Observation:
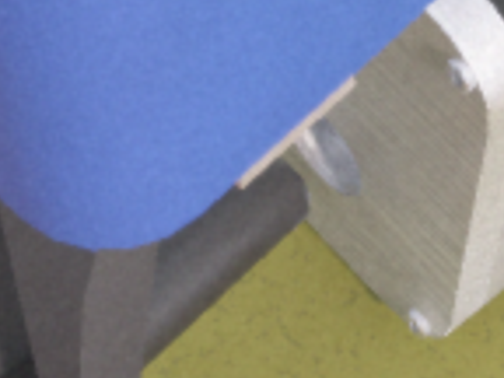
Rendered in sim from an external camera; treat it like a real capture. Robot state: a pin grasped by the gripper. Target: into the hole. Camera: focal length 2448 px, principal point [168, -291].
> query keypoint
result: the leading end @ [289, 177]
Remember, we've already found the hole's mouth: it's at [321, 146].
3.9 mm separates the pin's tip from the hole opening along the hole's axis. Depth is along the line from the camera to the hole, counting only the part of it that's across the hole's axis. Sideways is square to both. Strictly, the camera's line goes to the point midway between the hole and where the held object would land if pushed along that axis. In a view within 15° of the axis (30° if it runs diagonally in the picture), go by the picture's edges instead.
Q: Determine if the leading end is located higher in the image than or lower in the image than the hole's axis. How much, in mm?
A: 0.7 mm lower
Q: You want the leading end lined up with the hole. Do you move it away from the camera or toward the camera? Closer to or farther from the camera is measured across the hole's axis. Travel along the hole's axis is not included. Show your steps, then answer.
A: Leading end at [289, 177], hole at [321, 146]
Gap along the axis ≈ 3.9 mm
Pushed straight in, it lands at [308, 162]
Its miss has a component of 19.9 px away from the camera
Scale that way ≈ 2.35 px/mm
Offset = 19.9 / 2.35 = 8.5 mm
Final answer: toward
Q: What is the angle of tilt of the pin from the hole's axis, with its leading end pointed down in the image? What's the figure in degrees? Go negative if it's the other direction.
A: -5
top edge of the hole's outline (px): [290, 104]
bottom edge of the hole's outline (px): [352, 188]
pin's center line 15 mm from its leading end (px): [218, 242]
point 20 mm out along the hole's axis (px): [216, 225]
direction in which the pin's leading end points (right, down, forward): [0.71, -0.55, 0.44]
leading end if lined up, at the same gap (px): [301, 161]
